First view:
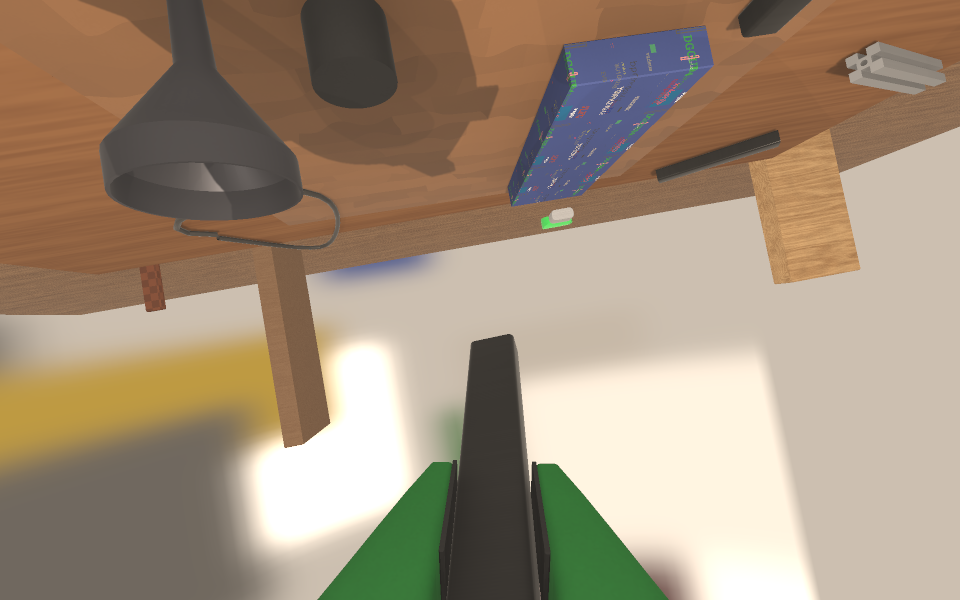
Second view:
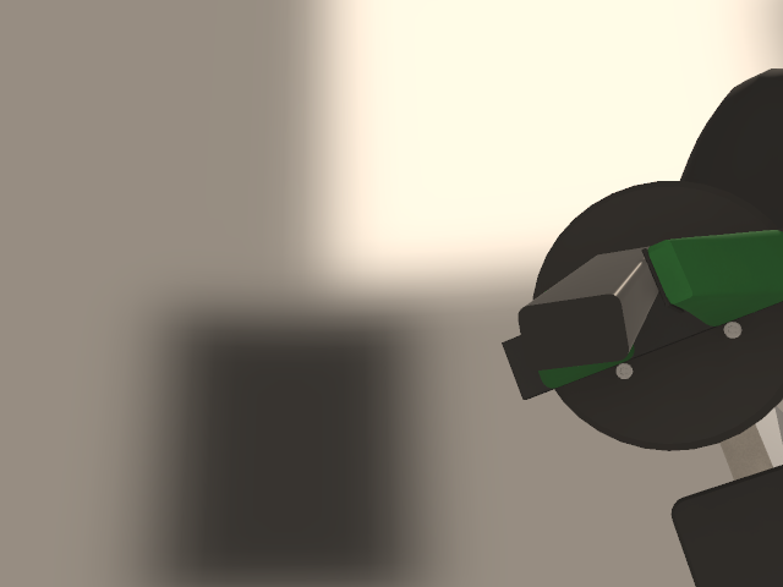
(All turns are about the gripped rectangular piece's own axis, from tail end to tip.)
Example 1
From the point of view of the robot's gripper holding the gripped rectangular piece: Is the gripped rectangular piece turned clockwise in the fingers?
No
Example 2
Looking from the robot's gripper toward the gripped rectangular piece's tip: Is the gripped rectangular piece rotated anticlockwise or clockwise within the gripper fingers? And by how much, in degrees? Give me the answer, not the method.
Anticlockwise, 14°
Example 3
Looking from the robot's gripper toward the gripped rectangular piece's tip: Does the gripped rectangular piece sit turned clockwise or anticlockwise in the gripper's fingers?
Anticlockwise
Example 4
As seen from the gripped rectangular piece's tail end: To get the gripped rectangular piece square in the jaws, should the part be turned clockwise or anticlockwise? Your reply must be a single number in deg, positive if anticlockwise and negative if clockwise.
-14
